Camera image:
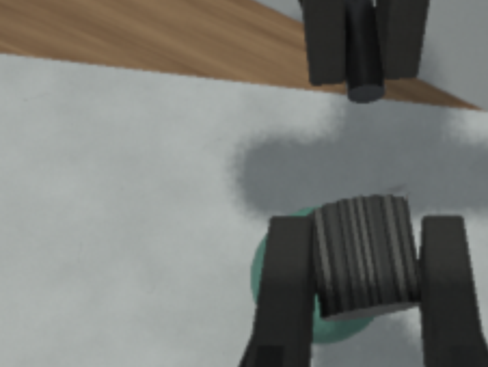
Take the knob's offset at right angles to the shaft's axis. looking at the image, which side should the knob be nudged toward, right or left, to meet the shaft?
right
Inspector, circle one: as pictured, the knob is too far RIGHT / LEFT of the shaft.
Left
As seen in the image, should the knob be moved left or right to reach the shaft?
Right
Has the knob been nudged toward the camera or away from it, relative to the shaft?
Toward it
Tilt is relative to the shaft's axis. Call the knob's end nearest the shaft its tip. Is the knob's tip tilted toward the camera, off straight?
Yes.
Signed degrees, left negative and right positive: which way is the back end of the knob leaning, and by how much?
+2°
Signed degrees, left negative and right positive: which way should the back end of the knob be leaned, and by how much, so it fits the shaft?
-2°
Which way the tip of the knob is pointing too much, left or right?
It points too much to the left.
